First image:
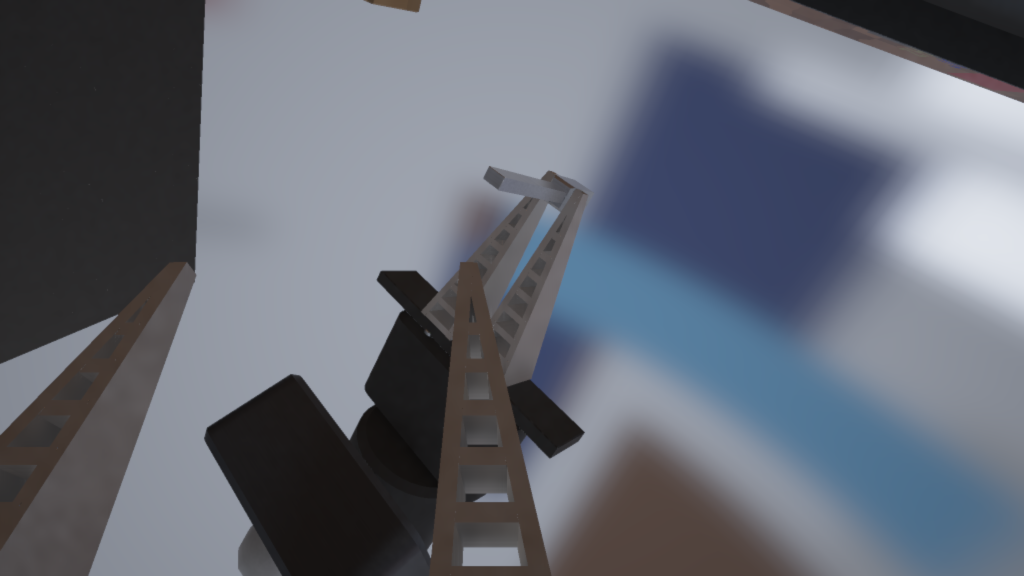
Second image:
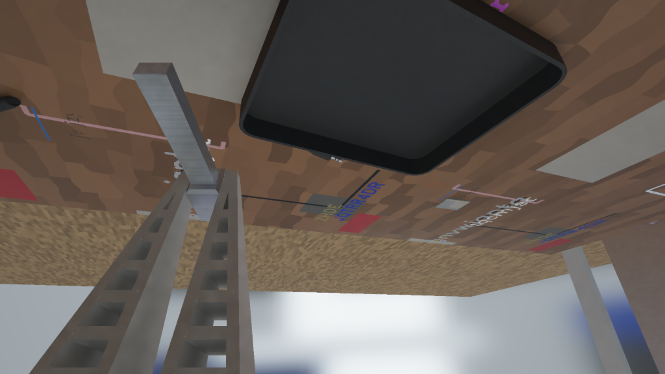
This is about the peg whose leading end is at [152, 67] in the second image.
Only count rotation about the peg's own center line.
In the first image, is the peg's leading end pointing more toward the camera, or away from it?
Toward
